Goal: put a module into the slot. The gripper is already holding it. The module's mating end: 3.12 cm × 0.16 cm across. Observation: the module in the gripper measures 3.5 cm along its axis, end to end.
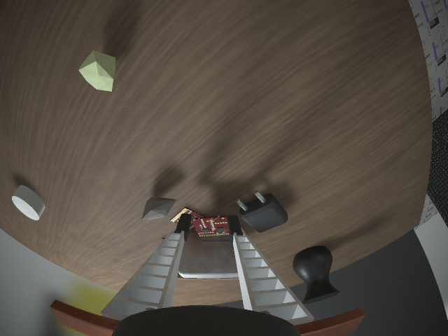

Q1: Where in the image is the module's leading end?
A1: (214,235)
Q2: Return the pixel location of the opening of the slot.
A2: (215,240)
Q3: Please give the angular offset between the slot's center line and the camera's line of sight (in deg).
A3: 28°
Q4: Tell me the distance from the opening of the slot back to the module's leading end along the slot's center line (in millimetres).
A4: 26.6 mm
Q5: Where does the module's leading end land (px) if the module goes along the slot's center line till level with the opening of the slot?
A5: (216,246)
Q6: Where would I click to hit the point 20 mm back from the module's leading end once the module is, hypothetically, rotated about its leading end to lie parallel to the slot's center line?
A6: (213,224)
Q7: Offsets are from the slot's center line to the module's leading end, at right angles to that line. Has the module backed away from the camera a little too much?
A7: No
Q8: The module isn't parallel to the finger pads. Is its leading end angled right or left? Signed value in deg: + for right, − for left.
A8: 12
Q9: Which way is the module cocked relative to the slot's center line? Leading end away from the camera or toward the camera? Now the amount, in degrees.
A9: away, 2°
